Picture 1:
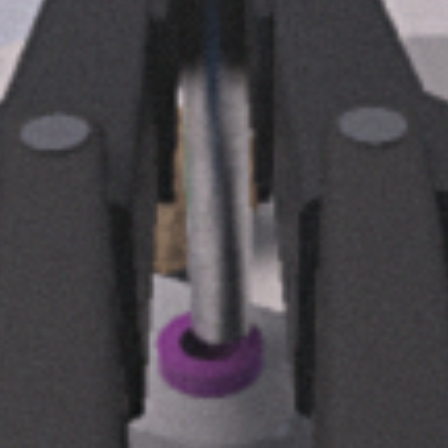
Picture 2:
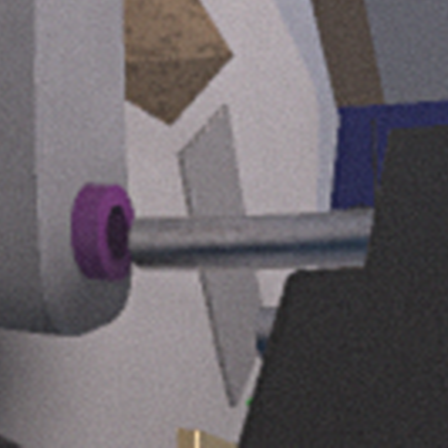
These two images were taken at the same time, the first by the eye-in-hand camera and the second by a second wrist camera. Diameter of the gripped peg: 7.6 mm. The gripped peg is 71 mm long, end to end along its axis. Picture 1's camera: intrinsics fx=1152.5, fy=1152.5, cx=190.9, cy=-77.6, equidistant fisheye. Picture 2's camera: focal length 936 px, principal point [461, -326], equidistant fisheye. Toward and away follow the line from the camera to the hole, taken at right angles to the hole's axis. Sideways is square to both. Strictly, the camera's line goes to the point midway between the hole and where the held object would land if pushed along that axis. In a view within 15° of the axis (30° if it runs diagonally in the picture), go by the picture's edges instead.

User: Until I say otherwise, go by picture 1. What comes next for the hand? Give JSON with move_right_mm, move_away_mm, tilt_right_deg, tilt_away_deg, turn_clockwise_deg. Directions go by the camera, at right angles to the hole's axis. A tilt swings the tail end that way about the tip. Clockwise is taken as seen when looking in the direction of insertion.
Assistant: {"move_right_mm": -1.6, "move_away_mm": 0.0, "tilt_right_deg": 1, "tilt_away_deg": -2, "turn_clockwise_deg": 0}
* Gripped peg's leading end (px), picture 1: [221, 324]
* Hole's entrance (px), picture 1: [209, 341]
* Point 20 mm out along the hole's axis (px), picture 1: [206, 216]
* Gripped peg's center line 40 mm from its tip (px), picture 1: [212, 40]
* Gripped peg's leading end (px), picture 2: [139, 243]
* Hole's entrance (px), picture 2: [117, 233]
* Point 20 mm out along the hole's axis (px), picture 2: [260, 236]
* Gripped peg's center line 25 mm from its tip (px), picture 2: [323, 239]
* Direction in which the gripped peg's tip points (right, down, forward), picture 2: [-0.99, 0.11, -0.04]
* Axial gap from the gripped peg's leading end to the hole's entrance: 2.9 mm
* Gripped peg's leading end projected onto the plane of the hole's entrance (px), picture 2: [120, 242]
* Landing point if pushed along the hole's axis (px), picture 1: [222, 341]
